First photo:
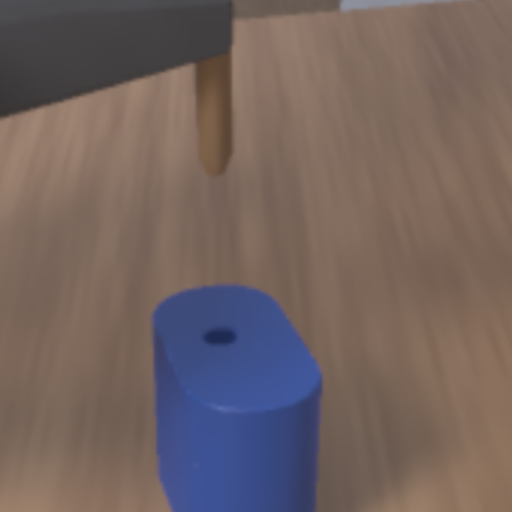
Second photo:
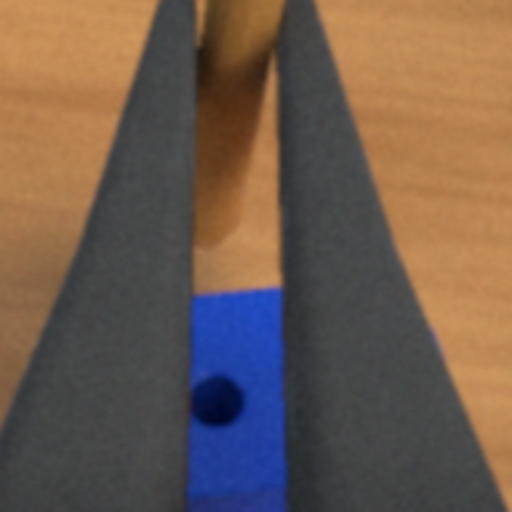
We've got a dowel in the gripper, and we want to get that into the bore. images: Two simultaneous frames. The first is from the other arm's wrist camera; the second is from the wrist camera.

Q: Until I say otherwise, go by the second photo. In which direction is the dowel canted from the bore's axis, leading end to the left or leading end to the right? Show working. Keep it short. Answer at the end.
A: Leading end at (205, 233)
30 mm back along its center line: (241, 16)
If it were straight, that would be at (191, 4)
The difference has a component of 48.9 px to the right
At about 13.28 px/mm, that's 48.9 / 13.28 = 3.7 mm
Its tail end leans asin(3.7 / 30) = 7° that way, so its leading end points to the left
Answer: Left
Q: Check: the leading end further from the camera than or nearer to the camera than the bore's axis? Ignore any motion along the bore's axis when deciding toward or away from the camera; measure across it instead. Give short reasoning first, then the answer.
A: The second photo: leading end at (205, 233), bore at (216, 398)
The first photo: leading end at (215, 171), bore at (220, 335)
Let g be the gap along the axis, d the offset away from the second photo's camera, and s the offset to the right in the second photo
s ≈ -0.1 mm
In the second photo it looks 14.3 mm out along the axis: 0.47 g + 0.88 d = 14.3
In the first photo it looks 27.0 mm out along the axis: 0.86 g + 0.11 d - 0.49 s = 27.0
Solving: g = 31.4 mm, d = -0.5 mm
Answer: Nearer
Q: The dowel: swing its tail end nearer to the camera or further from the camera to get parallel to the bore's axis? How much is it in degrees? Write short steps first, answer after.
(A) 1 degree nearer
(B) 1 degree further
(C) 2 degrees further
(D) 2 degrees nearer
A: Leading end at (205, 233)
30 mm back along its center line: (241, 16)
If it were straight, that would be at (191, 4)
The difference has a component of 12.3 px nearer to the camera
At about 9.55 px/mm, that's 12.3 / 9.55 = 1.3 mm
Its tail end leans asin(1.3 / 30) = 2° that way, so its leading end points further from the camera
Answer: C
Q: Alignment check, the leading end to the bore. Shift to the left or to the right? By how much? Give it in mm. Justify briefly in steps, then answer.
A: Leading end at (205, 233), bore at (216, 398)
Gap along the axis ≈ 31.3 mm
Pushed straight in, it lands at (216, 404)
Its miss has a component of 1.1 px to the left
Scale that way ≈ 9.42 px/mm
Offset = 1.1 / 9.42 = 0.1 mm
Answer: 0.1 mm right
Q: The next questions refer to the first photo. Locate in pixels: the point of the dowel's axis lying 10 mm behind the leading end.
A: (214, 115)
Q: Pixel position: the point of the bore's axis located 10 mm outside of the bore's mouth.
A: (219, 285)
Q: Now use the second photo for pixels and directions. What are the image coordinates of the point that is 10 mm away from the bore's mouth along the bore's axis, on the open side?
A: (213, 349)
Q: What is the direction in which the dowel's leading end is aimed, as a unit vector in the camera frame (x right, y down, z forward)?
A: [-0.11, 0.70, 0.71]
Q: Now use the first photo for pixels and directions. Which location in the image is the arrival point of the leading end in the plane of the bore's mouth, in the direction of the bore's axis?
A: (216, 335)
